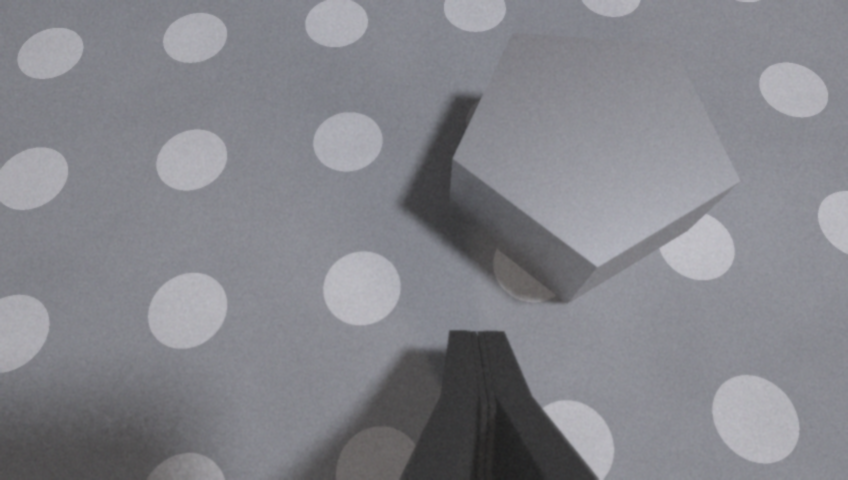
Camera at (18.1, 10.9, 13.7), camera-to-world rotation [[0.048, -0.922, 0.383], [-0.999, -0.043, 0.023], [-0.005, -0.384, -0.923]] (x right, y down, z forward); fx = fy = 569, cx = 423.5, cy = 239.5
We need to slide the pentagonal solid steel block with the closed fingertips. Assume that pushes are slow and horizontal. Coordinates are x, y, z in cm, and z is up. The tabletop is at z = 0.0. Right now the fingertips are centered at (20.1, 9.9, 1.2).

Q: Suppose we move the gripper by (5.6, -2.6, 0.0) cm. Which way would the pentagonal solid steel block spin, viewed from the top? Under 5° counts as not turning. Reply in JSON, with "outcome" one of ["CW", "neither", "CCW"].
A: {"outcome": "neither"}

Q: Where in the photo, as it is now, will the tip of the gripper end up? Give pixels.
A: (579, 157)

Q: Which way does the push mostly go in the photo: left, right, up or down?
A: up

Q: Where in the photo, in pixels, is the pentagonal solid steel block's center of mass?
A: (579, 161)

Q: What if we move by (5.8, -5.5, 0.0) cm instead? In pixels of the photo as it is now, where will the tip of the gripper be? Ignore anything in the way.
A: (695, 155)

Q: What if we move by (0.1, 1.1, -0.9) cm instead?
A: (424, 376)
